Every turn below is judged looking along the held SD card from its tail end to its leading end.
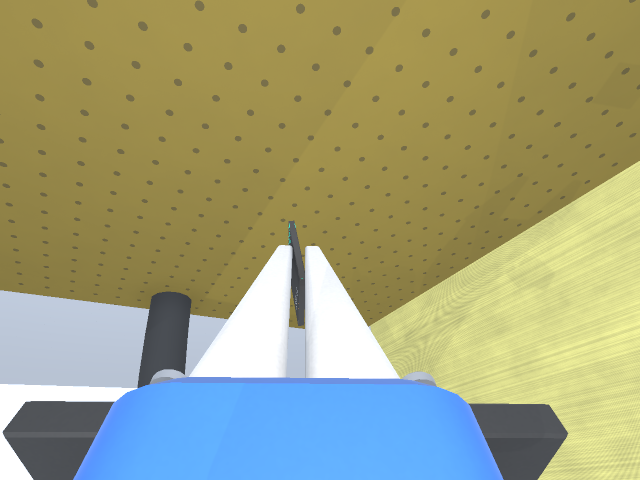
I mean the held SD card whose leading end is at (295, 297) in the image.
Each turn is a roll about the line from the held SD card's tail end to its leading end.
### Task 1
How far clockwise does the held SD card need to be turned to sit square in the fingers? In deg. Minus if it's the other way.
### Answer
10
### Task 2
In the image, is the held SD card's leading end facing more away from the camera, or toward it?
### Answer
Away
